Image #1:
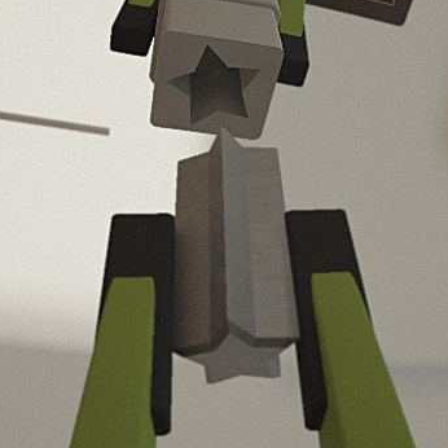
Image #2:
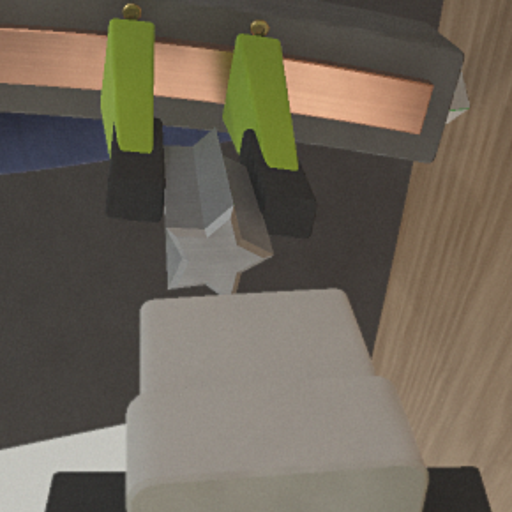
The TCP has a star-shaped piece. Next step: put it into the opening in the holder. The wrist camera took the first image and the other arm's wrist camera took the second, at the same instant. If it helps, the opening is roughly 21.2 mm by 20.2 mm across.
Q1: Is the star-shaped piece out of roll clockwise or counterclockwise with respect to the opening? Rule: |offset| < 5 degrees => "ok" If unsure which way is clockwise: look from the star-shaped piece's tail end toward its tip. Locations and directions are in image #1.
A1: ok
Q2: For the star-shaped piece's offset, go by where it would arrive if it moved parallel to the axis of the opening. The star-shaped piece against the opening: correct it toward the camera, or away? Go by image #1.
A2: away
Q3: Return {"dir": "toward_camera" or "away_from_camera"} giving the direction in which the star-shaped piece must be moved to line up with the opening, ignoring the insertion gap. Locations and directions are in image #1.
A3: {"dir": "away_from_camera"}
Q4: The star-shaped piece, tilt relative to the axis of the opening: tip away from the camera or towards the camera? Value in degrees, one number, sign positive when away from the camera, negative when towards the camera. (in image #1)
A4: -2
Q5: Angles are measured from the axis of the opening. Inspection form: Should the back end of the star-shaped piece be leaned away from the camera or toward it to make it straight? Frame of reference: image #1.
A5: The back end should be leaned 2° toward the camera.
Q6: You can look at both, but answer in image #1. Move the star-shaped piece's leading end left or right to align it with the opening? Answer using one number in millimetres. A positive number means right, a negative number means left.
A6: -2.2
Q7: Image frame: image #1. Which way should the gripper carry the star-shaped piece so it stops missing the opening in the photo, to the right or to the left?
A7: It should carry it to the left.
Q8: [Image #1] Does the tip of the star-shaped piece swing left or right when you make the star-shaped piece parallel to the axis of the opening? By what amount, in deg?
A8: Left, 1 degree
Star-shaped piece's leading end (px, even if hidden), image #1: (229, 162)
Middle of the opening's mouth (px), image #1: (214, 88)
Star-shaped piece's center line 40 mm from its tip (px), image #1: (237, 357)
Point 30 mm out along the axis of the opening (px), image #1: (217, 178)
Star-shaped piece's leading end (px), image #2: (215, 259)
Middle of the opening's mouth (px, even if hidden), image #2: (245, 374)
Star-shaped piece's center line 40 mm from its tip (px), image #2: (201, 168)
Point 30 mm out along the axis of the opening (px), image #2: (225, 261)
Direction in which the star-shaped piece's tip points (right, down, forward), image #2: [0.08, 0.62, -0.78]
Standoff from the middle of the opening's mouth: 27.5 mm
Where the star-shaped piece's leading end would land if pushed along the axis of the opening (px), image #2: (231, 363)
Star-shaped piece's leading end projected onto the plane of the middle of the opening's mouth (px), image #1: (224, 82)
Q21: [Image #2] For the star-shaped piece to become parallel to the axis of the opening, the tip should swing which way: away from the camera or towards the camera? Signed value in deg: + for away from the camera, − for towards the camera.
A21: +2
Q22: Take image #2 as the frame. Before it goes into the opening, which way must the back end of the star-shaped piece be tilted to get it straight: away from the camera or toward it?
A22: The back end must be tilted 2° toward the camera.
